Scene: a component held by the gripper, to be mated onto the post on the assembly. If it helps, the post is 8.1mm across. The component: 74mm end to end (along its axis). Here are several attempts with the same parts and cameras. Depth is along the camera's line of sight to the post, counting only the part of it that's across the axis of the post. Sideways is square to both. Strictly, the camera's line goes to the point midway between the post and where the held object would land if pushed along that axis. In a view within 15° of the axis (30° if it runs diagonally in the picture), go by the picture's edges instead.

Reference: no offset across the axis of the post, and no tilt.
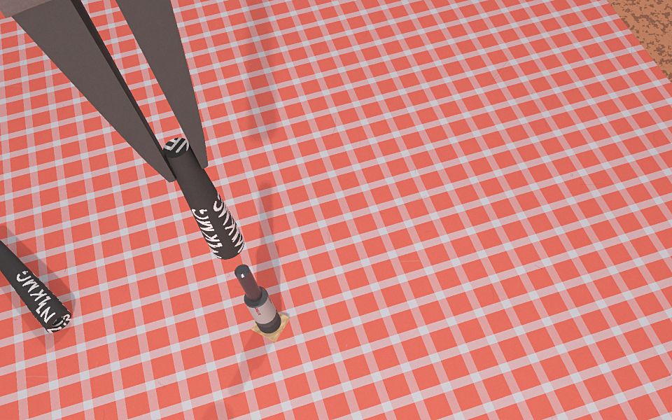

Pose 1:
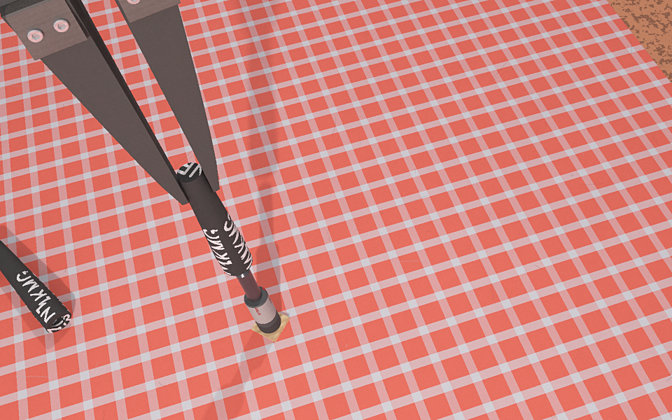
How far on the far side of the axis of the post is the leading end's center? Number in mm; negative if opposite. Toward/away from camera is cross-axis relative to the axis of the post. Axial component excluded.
0.0

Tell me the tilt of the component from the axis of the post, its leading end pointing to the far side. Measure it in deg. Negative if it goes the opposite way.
0

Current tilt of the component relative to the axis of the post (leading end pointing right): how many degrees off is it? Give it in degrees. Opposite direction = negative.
0

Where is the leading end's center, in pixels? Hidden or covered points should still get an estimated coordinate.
(237, 262)

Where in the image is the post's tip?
(241, 269)

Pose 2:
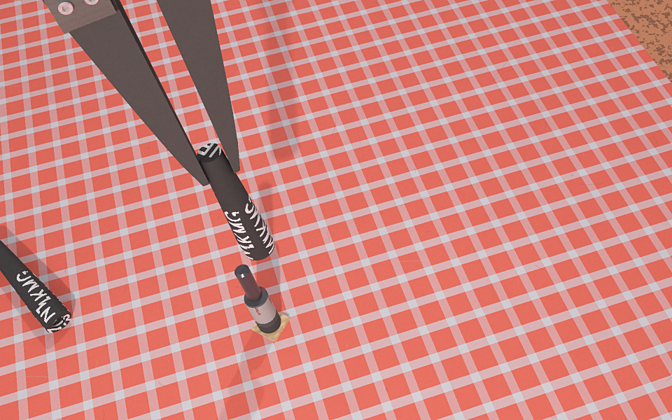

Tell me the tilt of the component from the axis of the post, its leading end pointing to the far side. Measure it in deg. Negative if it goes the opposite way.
-2

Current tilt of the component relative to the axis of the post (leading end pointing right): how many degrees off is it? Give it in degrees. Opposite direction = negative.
+2

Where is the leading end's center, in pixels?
(259, 247)

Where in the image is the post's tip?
(241, 269)

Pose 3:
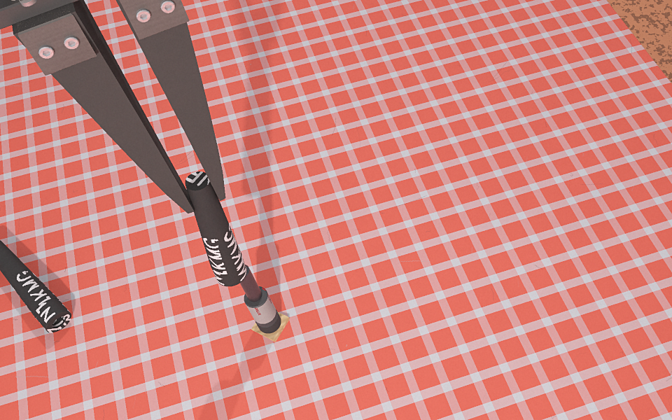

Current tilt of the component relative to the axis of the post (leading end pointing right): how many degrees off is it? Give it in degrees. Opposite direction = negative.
-5

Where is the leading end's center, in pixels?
(231, 273)

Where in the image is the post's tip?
(241, 269)

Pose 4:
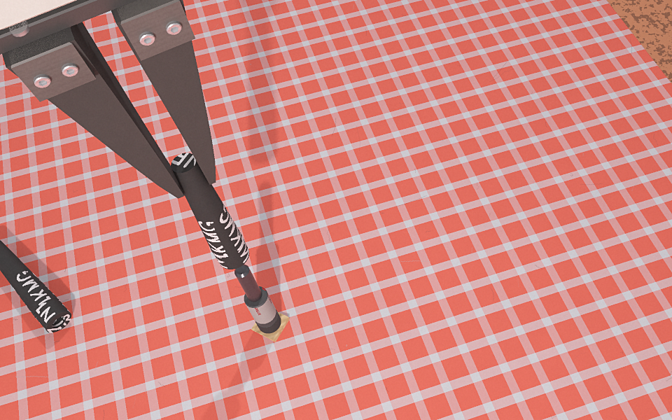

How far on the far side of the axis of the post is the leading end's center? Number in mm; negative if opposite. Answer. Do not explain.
0.0

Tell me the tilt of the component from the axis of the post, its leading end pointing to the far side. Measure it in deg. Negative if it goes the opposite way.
0

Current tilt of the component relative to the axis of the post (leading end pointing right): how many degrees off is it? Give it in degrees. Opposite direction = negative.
0

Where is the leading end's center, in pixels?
(233, 255)

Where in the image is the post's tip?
(241, 269)

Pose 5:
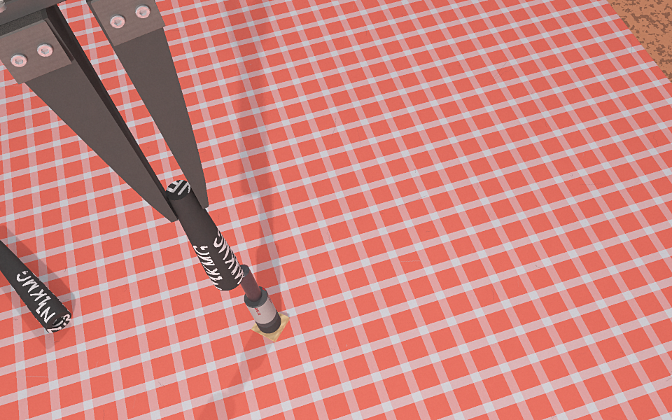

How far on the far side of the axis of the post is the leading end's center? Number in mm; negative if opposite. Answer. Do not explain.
-3.1

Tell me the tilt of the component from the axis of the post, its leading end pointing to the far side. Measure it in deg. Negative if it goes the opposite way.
0

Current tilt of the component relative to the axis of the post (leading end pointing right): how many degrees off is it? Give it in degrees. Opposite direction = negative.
0

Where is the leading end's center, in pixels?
(228, 277)

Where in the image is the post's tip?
(241, 269)

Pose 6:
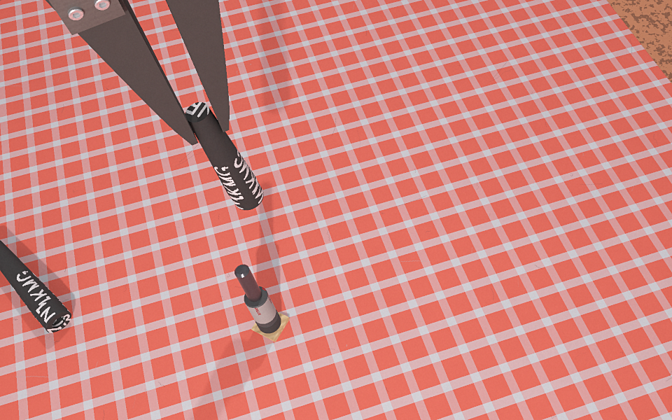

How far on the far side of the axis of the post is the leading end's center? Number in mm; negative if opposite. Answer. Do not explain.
+26.5

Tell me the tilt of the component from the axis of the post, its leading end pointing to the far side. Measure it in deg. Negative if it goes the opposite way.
+5

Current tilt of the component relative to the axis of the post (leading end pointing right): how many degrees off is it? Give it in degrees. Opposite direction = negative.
+5

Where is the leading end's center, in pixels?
(248, 196)

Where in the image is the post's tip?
(241, 269)

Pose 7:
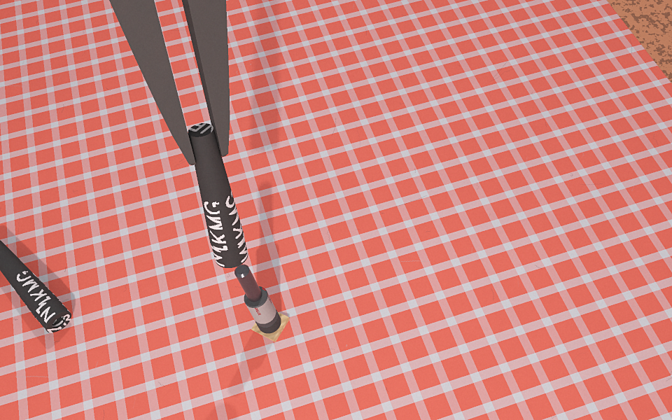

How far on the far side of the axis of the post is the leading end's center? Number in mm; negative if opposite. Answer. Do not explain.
-3.9

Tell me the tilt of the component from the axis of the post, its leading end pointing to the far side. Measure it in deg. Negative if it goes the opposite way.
-11

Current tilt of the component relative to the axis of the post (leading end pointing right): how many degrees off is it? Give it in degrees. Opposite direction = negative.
-11

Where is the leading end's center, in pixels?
(231, 257)

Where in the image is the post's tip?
(241, 269)
